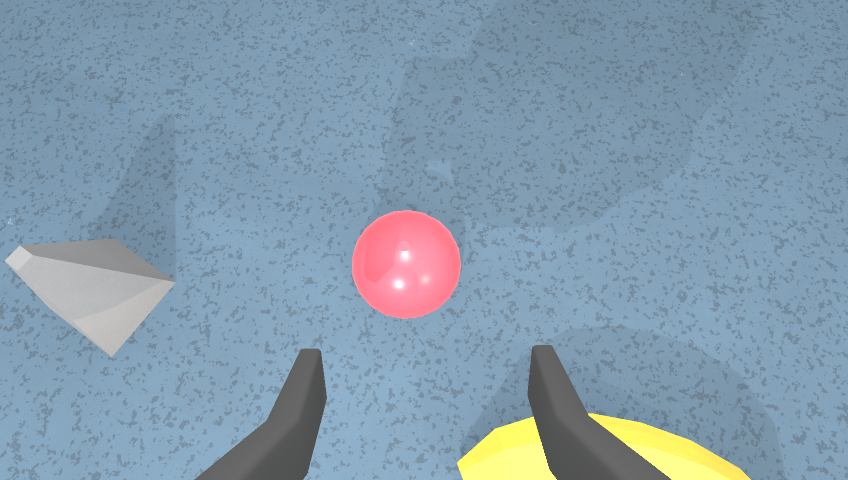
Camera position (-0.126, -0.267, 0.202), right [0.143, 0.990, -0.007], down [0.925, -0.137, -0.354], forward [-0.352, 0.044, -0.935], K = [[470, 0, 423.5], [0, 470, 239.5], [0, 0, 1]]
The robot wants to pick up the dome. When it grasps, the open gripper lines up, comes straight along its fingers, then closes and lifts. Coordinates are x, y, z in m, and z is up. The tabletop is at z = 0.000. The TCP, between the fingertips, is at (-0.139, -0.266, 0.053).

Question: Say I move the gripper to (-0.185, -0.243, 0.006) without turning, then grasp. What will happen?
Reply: A finger hits the dome on the way in.
